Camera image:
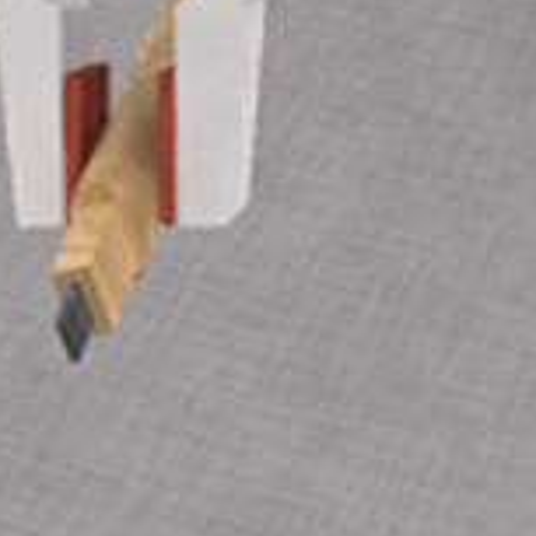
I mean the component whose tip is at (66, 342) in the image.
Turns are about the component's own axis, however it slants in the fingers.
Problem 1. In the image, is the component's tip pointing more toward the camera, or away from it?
Toward

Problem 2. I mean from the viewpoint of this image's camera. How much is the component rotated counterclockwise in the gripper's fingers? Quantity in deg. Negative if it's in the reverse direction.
15
